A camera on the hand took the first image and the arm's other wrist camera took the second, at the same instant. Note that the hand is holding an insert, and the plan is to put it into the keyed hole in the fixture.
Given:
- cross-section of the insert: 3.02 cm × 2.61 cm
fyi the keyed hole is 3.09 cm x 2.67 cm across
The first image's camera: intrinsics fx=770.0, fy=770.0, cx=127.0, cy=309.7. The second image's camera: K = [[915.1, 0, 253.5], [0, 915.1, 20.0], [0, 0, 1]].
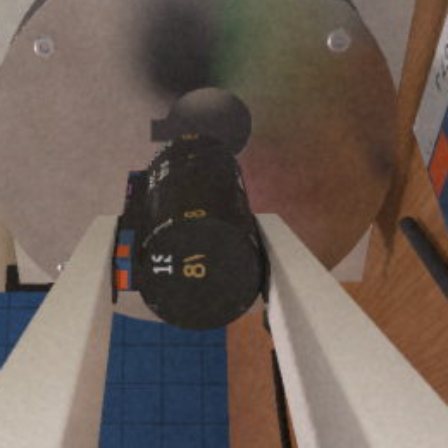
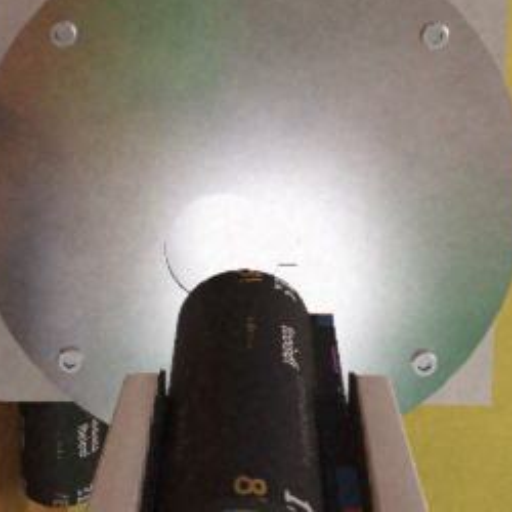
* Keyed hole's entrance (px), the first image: (208, 130)
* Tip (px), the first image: (193, 180)
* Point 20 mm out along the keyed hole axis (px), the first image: (211, 160)
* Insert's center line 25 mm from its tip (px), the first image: (195, 216)
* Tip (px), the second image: (243, 324)
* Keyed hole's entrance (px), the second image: (222, 250)
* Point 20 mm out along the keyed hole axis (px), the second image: (218, 286)
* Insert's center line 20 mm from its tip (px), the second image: (243, 394)
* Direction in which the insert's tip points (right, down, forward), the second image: [0.00, -0.28, 0.96]
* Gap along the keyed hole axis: 34.0 mm
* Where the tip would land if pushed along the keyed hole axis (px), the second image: (246, 256)
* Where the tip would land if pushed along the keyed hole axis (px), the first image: (190, 125)
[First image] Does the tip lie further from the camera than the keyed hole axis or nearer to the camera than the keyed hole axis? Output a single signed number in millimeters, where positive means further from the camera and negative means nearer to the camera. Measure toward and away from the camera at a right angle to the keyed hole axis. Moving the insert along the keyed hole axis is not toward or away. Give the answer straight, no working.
-2.1
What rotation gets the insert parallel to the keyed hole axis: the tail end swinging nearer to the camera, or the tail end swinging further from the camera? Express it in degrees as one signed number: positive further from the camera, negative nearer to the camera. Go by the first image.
9
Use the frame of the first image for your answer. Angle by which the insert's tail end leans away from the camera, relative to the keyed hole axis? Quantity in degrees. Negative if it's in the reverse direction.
-9
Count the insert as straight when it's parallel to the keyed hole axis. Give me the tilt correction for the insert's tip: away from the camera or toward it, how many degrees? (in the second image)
Away from the camera, 9°
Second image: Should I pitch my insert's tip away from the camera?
Yes.
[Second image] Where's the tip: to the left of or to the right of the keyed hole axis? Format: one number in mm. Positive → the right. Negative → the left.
5.6
